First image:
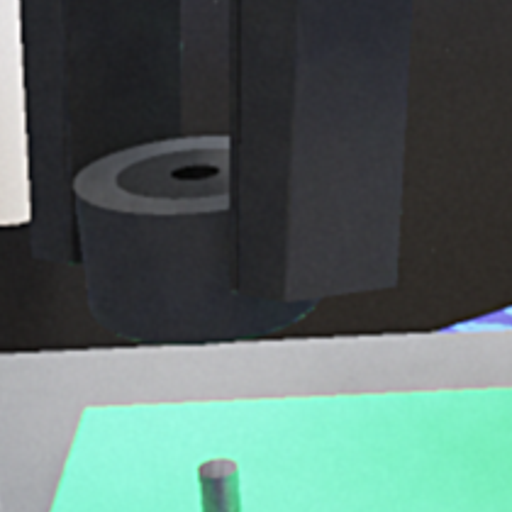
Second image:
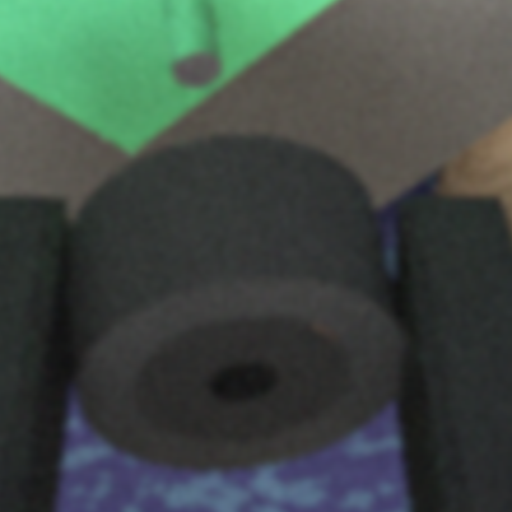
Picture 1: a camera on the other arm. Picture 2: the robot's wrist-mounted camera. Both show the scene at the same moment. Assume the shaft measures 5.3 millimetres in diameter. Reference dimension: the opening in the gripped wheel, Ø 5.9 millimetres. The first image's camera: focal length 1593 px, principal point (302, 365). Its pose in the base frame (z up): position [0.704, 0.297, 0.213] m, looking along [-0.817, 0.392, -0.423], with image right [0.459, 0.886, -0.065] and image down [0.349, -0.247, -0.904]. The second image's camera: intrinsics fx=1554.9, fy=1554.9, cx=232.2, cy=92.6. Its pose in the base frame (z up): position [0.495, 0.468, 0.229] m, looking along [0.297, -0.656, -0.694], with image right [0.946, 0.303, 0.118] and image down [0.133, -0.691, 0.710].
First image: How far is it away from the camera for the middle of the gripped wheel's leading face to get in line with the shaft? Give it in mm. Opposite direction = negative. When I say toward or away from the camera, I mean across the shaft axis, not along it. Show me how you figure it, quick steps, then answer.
The first image: leading end at (207, 300), shaft at (217, 467)
The second image: leading end at (222, 233), shaft at (197, 70)
Let g be the gap along the axis, d the offset away from the first image's camera, and s the offset to the right in the first image
s ≈ 0.8 mm
In the first image it looks 20.3 mm out along the axis: 0.88 g + 0.48 d = 20.3
In the second image it looks 15.2 mm out along the axis: 0.71 g - 0.5 d - 0.5 s = 15.2
Solving: g = 22.6 mm, d = 0.9 mm
=> -0.9
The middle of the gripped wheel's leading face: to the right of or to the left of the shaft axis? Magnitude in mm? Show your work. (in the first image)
Leading end at (207, 300), shaft at (217, 467)
Gap along the axis ≈ 22.6 mm
Pushed straight on, it lands at (223, 464)
Its miss has a component of 6.6 px to the right
Scale that way ≈ 7.87 px/mm
Offset = 6.6 / 7.87 = 0.8 mm
=> right, 0.8 mm
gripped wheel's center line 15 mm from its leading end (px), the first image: (196, 182)
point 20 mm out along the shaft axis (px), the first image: (203, 323)
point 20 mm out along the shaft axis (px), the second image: (219, 219)
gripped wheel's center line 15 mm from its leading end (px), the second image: (241, 369)
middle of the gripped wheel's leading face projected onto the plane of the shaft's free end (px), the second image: (196, 62)
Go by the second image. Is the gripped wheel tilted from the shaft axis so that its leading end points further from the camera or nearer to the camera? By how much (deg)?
0 degrees
